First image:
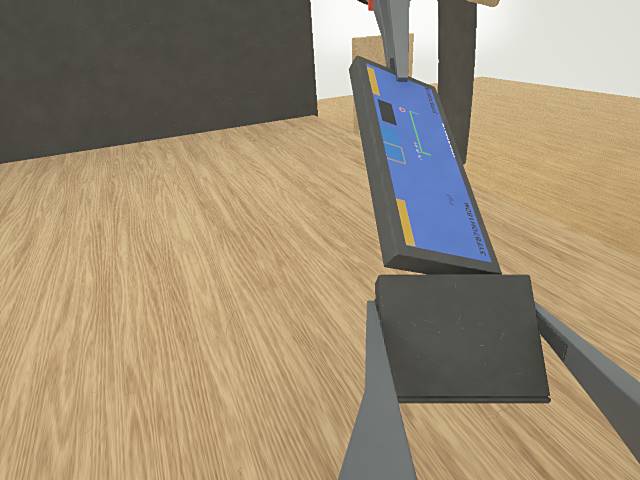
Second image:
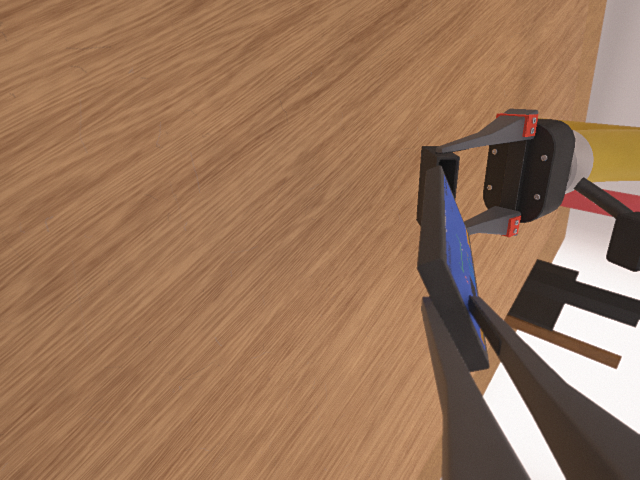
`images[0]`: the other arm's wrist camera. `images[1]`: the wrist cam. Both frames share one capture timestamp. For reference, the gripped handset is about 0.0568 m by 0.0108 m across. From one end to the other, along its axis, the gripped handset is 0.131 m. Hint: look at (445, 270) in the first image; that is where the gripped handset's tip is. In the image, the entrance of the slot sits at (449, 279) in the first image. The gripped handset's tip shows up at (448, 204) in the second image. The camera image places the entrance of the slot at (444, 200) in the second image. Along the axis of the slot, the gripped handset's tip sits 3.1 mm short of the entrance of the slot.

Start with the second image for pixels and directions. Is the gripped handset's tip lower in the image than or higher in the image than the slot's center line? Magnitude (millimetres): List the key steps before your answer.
Tip at (448, 204), slot at (444, 200)
Gap along the axis ≈ 3.1 mm
Pushed straight in, it lands at (446, 203)
Its miss has a component of 2.3 px toward the bottom of the picture
Scale that way ≈ 1.39 px/mm
Offset = 2.3 / 1.39 = 1.7 mm
Final answer: Lower, 1.7 mm
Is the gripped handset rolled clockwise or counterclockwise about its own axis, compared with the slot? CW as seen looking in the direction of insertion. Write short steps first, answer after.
Across its tip, its midline runs from (440, 207) to (455, 201)
Matched to the slot, that would run from (440, 203) to (456, 204)
So it's rolled about 26° counterclockwise
Final answer: Counterclockwise
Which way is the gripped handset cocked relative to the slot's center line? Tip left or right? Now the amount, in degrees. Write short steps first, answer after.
Tip at (448, 204)
50 mm back along its center line: (449, 234)
If it were straight, that would be at (472, 228)
The difference has a component of 20.4 px left
At about 1.72 px/mm, that's 20.4 / 1.72 = 11.9 mm
Its tail end leans asin(11.9 / 50) = 14° that way, so its tip points right
Final answer: Right, 14°
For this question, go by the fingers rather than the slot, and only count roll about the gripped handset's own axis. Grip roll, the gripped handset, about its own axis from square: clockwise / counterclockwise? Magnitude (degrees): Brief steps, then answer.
Across its tip, its midline runs from (440, 207) to (455, 201)
Square in the fingers, that would run from (440, 203) to (456, 204)
So it's rolled about 27° counterclockwise
Final answer: Counterclockwise, 27°
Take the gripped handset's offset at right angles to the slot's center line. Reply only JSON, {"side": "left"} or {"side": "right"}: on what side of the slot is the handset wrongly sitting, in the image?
{"side": "right"}
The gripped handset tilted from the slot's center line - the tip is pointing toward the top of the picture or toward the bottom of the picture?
Up
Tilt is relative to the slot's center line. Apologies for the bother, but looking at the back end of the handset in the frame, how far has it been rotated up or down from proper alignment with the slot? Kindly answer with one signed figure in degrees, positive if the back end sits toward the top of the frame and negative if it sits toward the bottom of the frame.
-5°
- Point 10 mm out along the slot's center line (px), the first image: (447, 256)
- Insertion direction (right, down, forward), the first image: [0.00, 0.94, -0.33]
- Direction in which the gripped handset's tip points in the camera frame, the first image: [0.08, 0.84, -0.54]
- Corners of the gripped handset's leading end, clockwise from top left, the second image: (425, 170), (440, 164), (469, 236), (454, 241)
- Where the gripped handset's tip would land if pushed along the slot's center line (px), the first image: (446, 277)
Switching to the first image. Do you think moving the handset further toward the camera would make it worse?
Yes
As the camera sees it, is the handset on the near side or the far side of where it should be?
the near side
